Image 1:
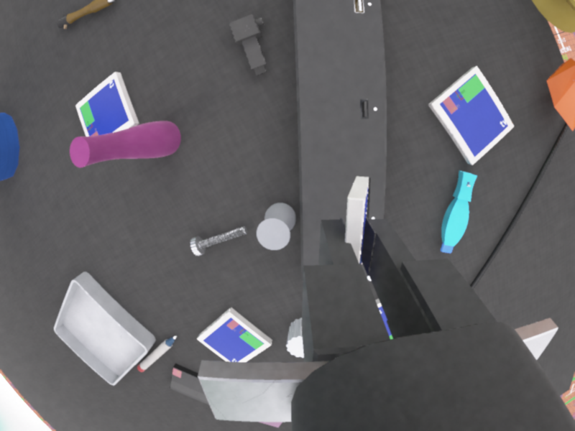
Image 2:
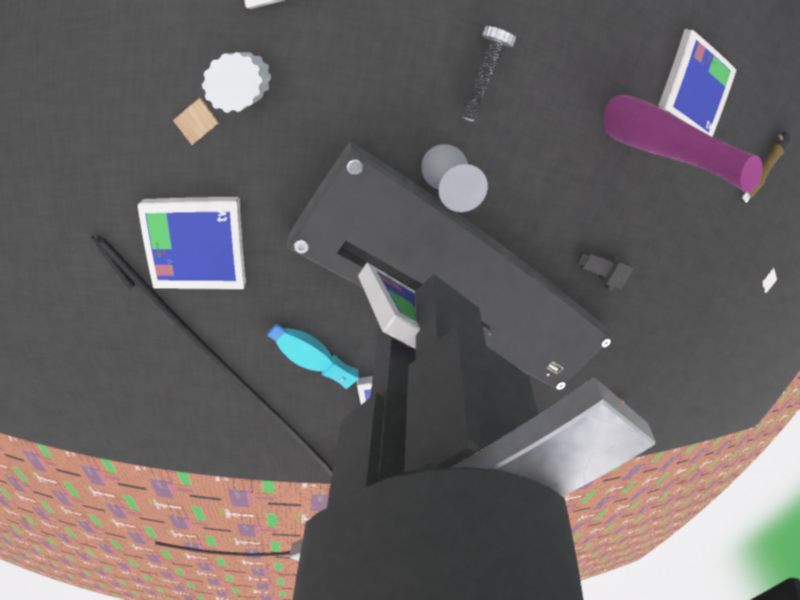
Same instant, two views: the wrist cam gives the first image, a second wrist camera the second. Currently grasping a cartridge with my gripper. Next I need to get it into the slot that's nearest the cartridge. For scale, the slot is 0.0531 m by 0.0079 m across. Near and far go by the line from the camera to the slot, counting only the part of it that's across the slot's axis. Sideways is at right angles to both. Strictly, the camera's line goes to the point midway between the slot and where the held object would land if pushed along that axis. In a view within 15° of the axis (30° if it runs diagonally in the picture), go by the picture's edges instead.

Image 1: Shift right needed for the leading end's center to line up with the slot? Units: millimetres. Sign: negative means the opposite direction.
2.6
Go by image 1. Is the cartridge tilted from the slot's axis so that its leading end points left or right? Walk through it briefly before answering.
Leading end at [359, 222]
30 mm back along its center line: [355, 242]
If it were straight, that would be at [367, 242]
The difference has a component of 11.2 px left
At about 2.13 px/mm, that's 11.2 / 2.13 = 5.3 mm
Its rear end leans asin(5.3 / 30) = 10° that way, so its leading end points right
Answer: Right
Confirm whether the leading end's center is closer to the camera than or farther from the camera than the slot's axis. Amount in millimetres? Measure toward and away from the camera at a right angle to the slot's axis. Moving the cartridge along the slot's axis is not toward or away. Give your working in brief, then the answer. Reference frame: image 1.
Image 1: leading end at [359, 222], slot at [362, 218]
Image 2: leading end at [410, 297], slot at [387, 272]
Let g be the gap along the axis, d the offset away from image 1's camera, and s the offset to the right in image 1
s ≈ -2.6 mm
In image 1 it looks 1.3 mm out along the axis: 0.34 g + 0.94 d + 0.02 s = 1.3
In image 2 it looks 12.8 mm out along the axis: 0.52 g - 0.34 d + 0.78 s = 12.8
Solving: g = 23.8 mm, d = -7.2 mm
Answer: Closer, 7.2 mm
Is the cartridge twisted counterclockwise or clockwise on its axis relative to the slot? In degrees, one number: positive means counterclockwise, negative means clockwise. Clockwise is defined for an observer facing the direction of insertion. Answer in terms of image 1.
-2
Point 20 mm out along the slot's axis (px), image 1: [367, 228]
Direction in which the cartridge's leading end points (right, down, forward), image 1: [0.30, -0.30, 0.91]
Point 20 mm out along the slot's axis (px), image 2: [392, 295]
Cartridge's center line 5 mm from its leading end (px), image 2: [414, 302]
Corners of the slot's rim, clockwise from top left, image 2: [345, 240], [434, 290], [424, 301], [336, 253]
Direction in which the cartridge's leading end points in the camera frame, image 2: [-0.25, -0.42, 0.87]
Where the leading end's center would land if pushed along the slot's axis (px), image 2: [402, 269]
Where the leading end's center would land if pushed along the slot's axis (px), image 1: [355, 210]
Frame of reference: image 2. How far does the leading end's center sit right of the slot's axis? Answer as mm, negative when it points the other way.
7.5
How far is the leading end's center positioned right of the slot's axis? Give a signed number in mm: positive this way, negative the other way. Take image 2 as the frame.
7.5
